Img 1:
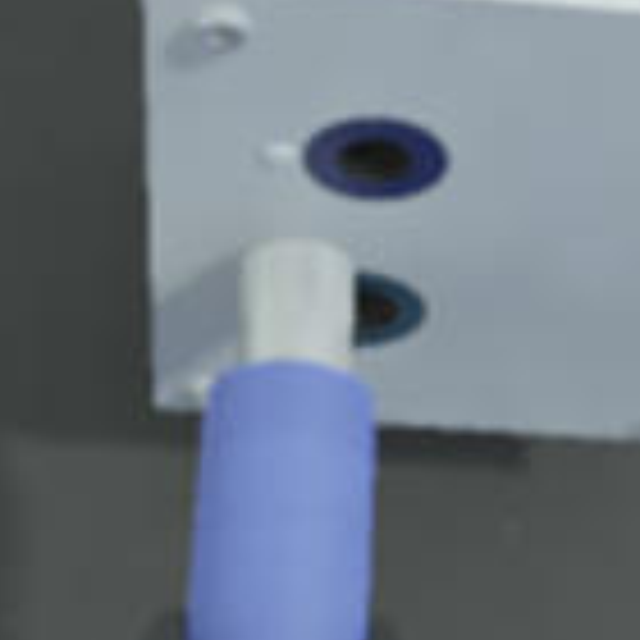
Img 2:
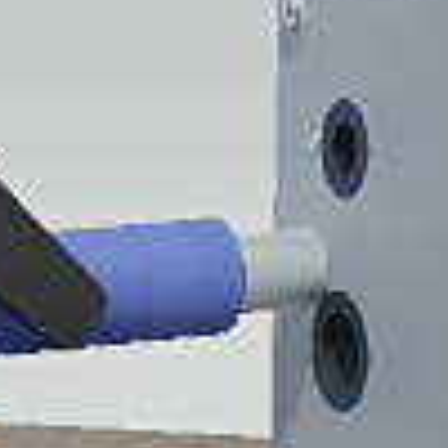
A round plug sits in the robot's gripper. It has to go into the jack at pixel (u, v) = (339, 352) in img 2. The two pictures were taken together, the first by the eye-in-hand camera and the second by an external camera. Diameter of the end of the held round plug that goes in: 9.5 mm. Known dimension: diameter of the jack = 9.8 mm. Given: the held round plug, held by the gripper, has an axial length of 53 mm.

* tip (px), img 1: [299, 253]
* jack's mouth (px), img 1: [347, 310]
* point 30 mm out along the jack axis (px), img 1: [337, 615]
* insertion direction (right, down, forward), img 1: [0.02, -0.91, 0.41]
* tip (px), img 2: [320, 266]
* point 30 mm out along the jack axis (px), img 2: [120, 368]
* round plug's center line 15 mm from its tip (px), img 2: [211, 276]
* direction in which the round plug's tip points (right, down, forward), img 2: [0.91, -0.17, 0.37]
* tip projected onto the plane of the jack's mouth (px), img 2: [321, 266]
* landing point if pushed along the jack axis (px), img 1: [299, 251]

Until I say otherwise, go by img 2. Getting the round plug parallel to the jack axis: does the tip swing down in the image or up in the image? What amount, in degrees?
down, 1 degree

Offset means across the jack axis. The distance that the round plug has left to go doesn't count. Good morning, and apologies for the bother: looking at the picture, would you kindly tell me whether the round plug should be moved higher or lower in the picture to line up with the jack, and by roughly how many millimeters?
Lower, by 11 mm

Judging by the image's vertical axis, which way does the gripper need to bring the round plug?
Down

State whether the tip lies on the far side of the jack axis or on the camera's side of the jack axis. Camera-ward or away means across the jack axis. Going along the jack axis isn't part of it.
far side

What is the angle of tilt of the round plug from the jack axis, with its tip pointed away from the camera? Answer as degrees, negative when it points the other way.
-1
